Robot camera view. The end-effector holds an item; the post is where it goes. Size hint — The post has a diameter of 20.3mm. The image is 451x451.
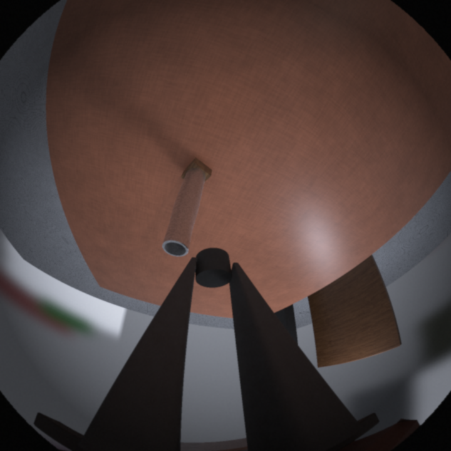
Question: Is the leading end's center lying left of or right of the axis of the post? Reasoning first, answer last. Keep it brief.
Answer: Leading end at (212, 258), post at (175, 249)
Gap along the axis ≈ 3.0 mm
Pushed straight on, it lands at (212, 255)
Its miss has a component of 38.2 px right
Scale that way ≈ 1.35 px/mm
Offset = 38.2 / 1.35 = 28.3 mm
=> right
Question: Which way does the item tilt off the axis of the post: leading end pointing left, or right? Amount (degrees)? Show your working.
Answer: Leading end at (212, 258)
10 mm back along its center line: (213, 269)
If it were straight, that would be at (211, 270)
The difference has a component of 1.5 px right
At about 1.42 px/mm, that's 1.5 / 1.42 = 1.1 mm
Its rear end leans asin(1.1 / 10) = 6° that way, so its leading end points left
=> left, 6°
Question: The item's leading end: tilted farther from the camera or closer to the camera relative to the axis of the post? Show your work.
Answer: Leading end at (212, 258)
10 mm back along its center line: (213, 269)
If it were straight, that would be at (211, 270)
The difference has a component of 0.7 px closer to the camera
At about 0.7 px/mm, that's 0.7 / 0.7 = 1.0 mm
Its rear end leans asin(1.0 / 10) = 6° that way, so its leading end points farther from the camera
=> farther
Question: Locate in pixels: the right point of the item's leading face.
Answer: (228, 259)
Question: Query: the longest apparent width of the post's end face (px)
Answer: 26 px
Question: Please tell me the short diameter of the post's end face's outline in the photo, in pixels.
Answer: 14 px
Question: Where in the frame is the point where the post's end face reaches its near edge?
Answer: (175, 241)
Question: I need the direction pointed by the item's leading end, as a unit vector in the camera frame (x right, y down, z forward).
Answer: [-0.10, -0.66, 0.74]
